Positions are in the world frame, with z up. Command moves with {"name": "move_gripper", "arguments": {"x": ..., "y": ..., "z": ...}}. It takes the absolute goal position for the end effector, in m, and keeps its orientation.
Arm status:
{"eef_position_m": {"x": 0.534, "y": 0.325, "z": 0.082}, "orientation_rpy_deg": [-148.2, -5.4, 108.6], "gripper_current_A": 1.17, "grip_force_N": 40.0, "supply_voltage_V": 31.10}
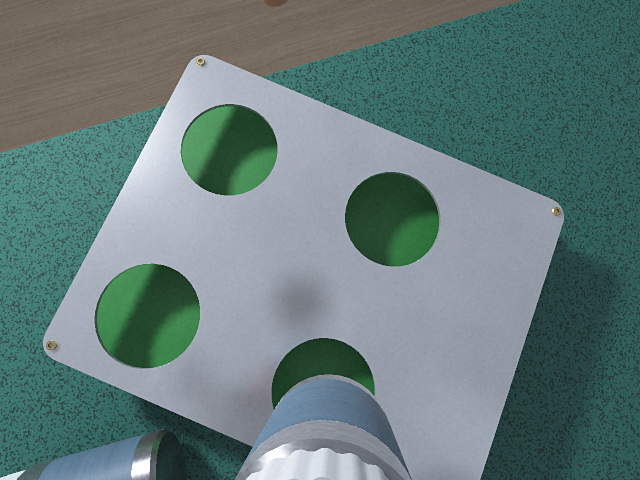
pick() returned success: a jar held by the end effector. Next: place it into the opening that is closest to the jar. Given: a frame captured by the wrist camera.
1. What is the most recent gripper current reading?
1.17 A
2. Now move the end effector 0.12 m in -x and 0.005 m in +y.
{"name": "move_gripper", "arguments": {"x": 0.414, "y": 0.330, "z": 0.082}}
